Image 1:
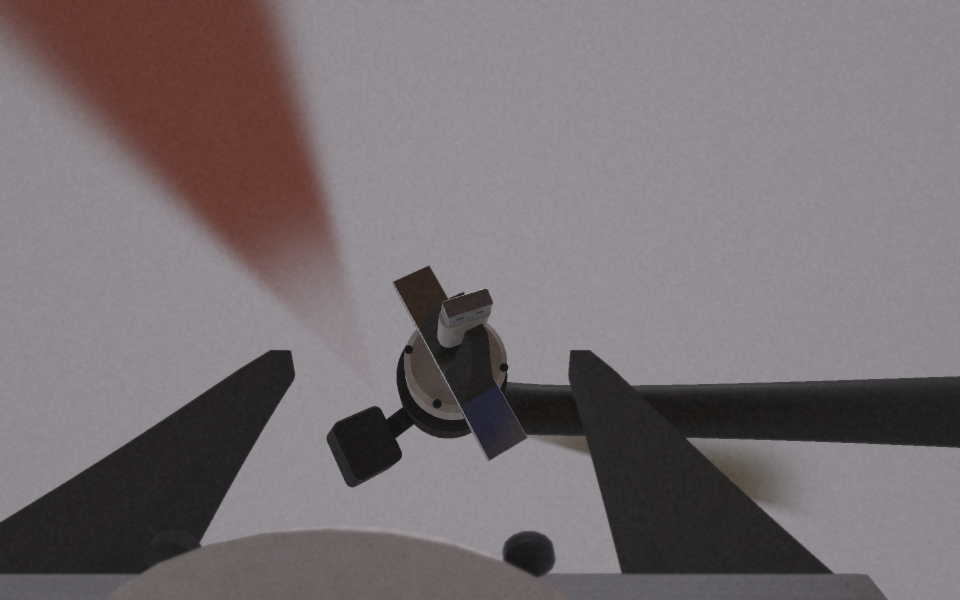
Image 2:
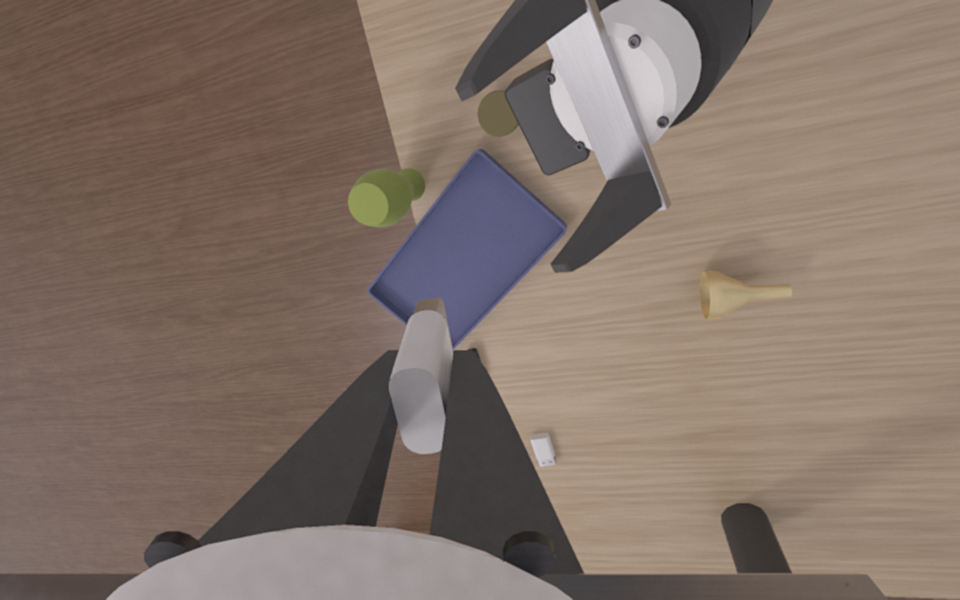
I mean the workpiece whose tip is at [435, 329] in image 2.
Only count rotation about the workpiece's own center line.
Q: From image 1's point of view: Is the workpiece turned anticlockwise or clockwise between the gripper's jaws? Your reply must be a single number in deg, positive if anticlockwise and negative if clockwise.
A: -9
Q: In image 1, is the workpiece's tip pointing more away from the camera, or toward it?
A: Toward
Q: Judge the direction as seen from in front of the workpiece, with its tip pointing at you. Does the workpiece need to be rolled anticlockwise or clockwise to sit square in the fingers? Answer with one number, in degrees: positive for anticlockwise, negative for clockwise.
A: 9
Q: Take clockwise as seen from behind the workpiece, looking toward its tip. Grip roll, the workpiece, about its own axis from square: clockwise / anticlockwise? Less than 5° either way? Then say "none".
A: Anticlockwise
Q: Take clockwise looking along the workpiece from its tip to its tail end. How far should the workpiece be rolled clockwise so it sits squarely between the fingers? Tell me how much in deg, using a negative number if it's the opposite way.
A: -9
